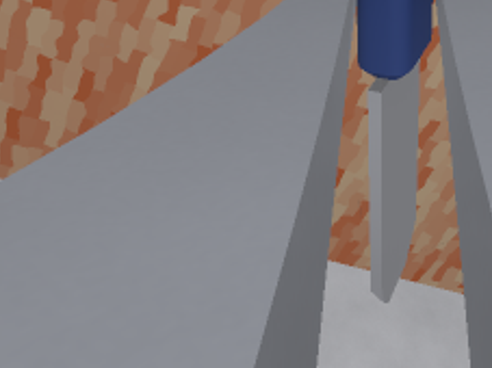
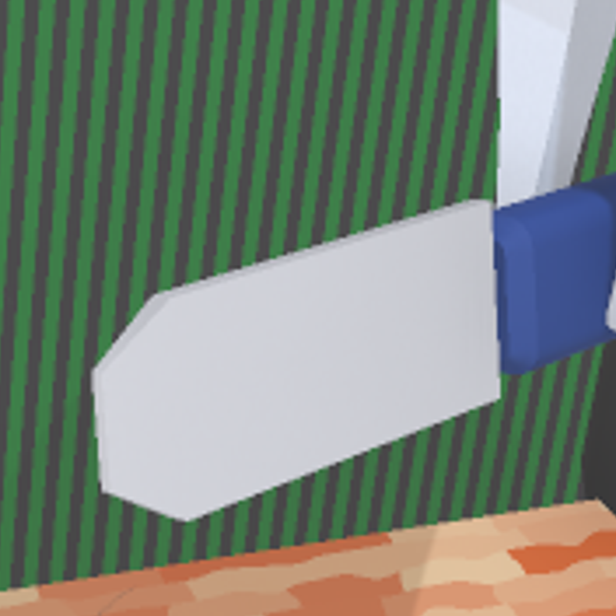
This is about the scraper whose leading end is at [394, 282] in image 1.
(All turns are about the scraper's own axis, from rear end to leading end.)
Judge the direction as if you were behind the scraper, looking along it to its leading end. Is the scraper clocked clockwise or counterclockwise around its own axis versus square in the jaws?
clockwise
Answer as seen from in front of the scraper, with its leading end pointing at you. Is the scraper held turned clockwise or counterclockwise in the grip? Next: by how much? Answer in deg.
counterclockwise, 19°
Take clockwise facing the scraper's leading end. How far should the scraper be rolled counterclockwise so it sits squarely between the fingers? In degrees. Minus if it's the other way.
-19
